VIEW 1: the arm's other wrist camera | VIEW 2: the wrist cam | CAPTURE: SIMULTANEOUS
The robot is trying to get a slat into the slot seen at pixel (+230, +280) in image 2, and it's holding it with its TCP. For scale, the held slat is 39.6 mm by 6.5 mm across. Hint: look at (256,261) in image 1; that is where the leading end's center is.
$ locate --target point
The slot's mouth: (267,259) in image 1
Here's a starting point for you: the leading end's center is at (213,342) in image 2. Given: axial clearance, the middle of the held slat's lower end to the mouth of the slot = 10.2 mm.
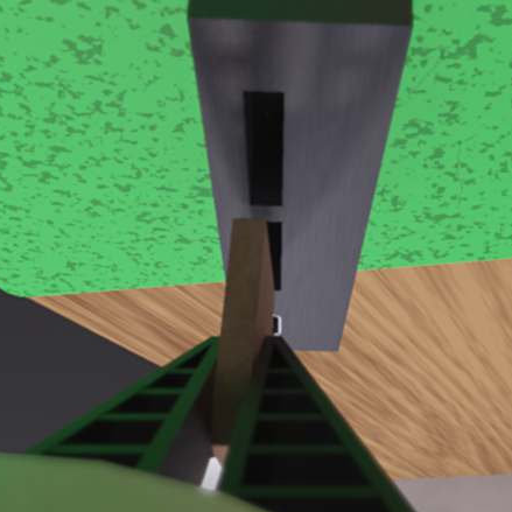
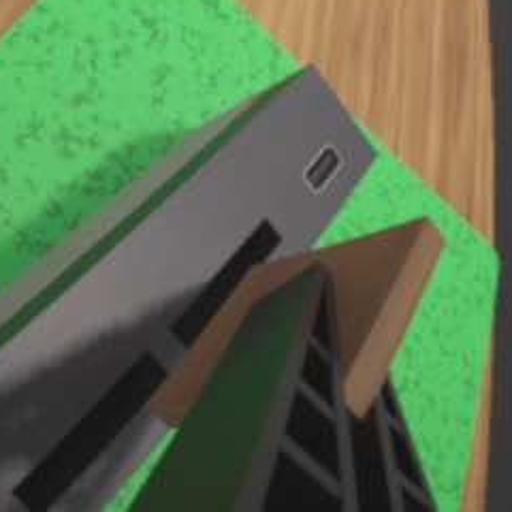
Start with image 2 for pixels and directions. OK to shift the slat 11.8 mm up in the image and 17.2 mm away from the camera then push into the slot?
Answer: No. Swing the slat's rear end 2° up in the image, pivoting on its leading end. Twist it 3° clockwise, as seen from its rear end. Then make that move, and push it straight in.
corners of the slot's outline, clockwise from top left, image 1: (250,220), (282,221), (281,291), (254,290)
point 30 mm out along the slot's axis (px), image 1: (262,376)
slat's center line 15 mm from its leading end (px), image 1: (250,325)
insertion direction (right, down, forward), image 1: [0.02, -0.91, 0.40]
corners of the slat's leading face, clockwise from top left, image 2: (252,266), (270,288), (168,428), (145,404)
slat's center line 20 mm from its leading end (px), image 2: (286,331)
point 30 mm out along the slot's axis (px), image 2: (328,249)
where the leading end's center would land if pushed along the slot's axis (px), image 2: (182,348)
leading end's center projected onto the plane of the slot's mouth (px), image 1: (258,219)
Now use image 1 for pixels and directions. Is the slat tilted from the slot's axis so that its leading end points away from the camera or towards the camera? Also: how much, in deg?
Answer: 0°
